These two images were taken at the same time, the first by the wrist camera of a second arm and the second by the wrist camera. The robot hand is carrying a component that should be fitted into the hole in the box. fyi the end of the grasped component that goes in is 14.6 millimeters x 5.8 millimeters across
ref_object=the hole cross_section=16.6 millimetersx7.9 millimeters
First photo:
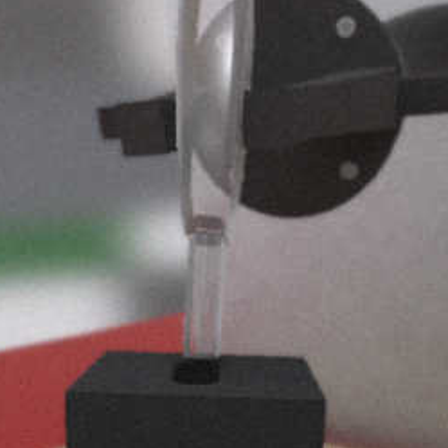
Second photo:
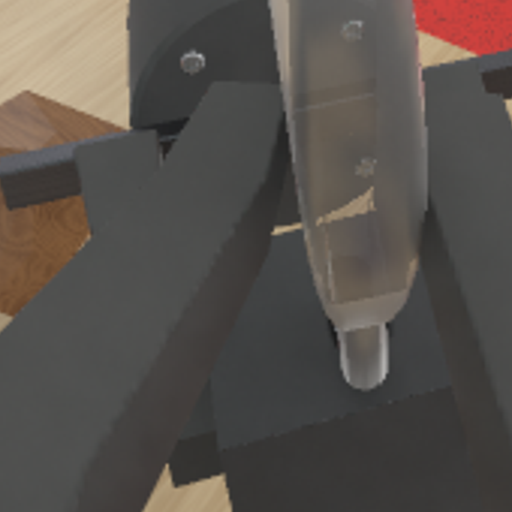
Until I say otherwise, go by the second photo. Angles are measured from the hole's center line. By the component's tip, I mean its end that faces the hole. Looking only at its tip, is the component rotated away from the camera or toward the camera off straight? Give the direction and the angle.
Away from the camera, 10°
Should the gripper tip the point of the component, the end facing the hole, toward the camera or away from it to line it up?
Toward the camera
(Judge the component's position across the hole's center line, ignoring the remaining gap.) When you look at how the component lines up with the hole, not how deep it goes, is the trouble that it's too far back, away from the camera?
No
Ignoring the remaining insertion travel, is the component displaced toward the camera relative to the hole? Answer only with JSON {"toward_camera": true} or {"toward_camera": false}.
{"toward_camera": true}
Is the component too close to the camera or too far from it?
Too close
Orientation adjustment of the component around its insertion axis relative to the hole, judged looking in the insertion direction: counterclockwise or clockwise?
counterclockwise
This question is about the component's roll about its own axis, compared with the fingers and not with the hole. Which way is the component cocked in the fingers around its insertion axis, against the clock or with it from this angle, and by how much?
Against the clock, 14°
